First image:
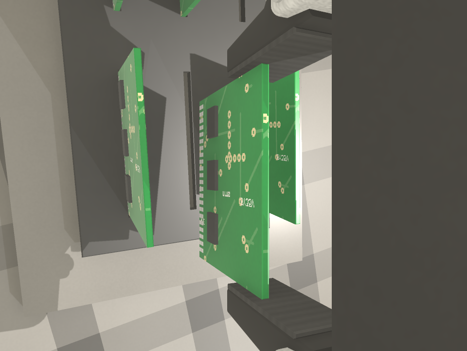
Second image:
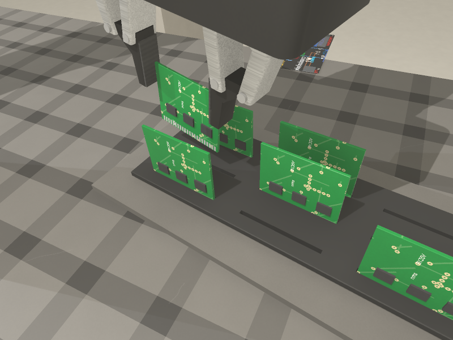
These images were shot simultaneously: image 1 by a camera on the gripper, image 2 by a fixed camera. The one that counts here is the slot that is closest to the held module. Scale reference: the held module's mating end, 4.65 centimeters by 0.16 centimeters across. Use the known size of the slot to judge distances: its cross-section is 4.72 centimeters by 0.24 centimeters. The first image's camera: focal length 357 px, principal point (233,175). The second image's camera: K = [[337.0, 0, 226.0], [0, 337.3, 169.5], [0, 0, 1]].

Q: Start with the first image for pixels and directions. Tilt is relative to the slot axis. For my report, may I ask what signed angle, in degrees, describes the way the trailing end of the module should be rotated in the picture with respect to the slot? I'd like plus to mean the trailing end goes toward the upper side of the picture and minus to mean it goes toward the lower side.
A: -6.6°
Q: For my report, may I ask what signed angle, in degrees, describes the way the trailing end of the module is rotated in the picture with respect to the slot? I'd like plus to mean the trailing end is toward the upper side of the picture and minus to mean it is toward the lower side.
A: +6.6°
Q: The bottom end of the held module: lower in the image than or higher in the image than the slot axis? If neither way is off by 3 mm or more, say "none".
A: Lower
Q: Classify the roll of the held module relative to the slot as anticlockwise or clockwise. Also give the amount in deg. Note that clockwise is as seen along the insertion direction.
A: 4.8° clockwise
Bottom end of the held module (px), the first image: (201,179)
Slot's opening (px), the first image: (190,142)
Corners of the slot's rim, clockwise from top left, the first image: (183,71), (190,71), (196,209), (190,210)
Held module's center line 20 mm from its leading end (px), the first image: (226,180)
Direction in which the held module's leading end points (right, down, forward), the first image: [-0.39, 0.00, 0.92]
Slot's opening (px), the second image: (203,162)
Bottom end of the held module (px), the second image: (189,134)
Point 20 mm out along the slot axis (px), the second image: (200,138)
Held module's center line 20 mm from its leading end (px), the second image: (188,108)
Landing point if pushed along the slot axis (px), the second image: (192,155)
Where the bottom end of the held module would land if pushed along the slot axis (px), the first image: (186,172)
